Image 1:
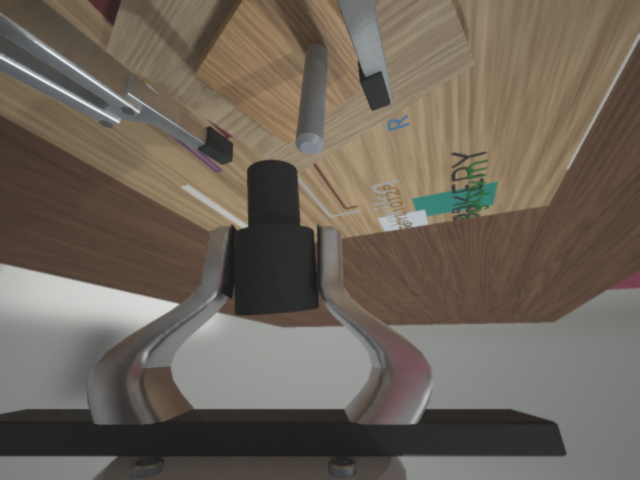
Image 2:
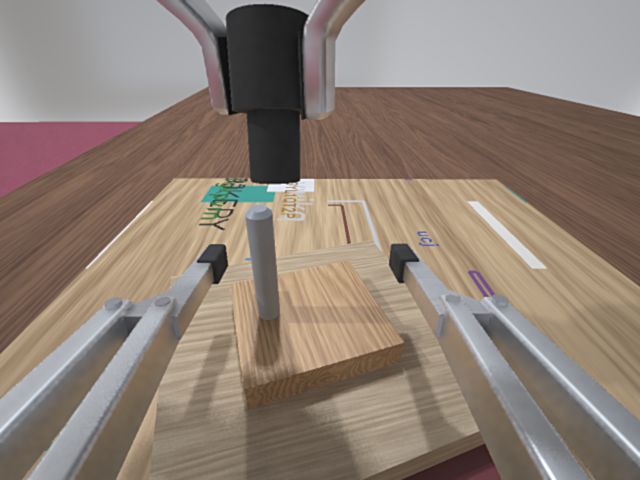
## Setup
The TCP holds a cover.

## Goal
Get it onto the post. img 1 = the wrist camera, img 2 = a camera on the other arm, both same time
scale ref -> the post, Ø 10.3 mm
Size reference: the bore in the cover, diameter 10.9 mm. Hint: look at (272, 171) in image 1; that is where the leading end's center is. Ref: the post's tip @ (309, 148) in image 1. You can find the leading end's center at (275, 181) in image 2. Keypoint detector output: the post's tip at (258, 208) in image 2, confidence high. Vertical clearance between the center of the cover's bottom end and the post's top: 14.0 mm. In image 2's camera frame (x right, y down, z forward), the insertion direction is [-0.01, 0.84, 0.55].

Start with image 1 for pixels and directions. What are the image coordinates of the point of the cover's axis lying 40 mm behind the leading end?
(277, 298)
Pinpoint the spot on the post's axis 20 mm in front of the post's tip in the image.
(305, 194)
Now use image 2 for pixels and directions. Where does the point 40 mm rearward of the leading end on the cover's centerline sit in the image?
(271, 37)
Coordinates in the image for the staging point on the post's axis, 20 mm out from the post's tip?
(252, 154)
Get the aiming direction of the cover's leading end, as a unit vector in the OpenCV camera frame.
[-0.01, 0.95, 0.30]
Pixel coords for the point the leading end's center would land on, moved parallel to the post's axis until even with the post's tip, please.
(278, 219)
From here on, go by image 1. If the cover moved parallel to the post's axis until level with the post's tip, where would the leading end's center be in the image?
(277, 139)
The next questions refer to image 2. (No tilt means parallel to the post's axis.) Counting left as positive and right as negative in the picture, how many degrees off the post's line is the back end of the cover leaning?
-2.5°
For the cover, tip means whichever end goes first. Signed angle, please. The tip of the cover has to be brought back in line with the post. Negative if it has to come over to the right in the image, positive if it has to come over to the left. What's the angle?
-2.5°
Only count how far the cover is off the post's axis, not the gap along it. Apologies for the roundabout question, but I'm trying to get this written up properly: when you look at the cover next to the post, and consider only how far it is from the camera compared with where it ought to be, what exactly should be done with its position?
Move it farther from the camera
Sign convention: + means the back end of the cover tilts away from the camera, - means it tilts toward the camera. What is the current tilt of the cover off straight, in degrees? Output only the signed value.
+15.5
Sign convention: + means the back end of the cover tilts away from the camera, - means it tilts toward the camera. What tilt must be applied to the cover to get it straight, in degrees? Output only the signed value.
-15.5
